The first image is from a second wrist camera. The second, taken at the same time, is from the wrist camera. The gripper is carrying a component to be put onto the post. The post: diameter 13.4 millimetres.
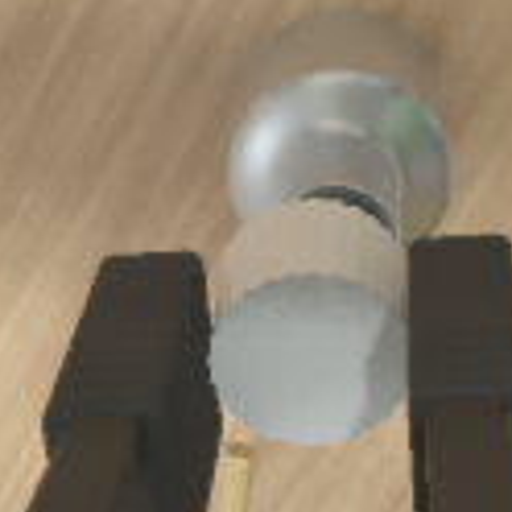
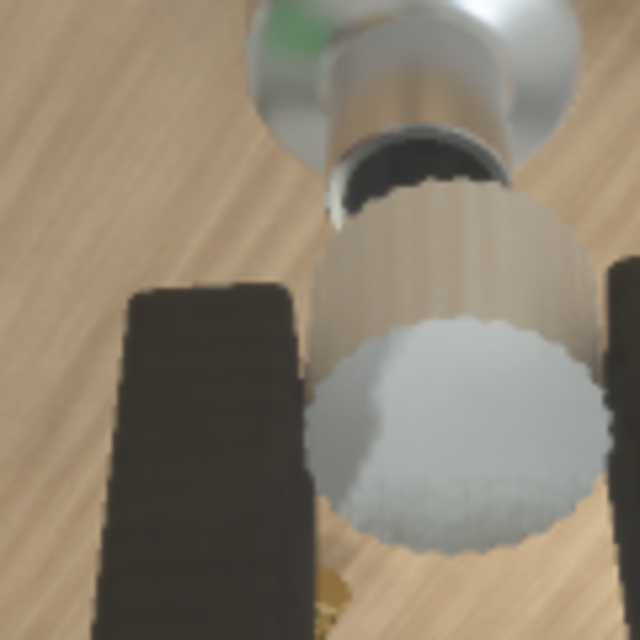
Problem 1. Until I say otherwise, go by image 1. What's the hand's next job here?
Tilt the component's back end 3 degrees nearer to the camera, pivoting on its leading end. Shift the component 2 mm to the right. Then push it straight on.
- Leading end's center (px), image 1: (313, 282)
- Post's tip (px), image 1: (337, 241)
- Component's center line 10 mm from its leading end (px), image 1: (312, 334)
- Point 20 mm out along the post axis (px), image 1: (331, 332)
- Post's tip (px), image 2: (420, 201)
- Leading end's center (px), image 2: (454, 296)
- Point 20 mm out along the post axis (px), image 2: (426, 392)
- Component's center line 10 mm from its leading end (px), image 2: (456, 391)
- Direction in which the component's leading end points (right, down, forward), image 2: [-0.08, -0.54, 0.84]
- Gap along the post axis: 10 mm
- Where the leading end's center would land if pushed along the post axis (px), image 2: (449, 204)
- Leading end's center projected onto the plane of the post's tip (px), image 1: (317, 238)
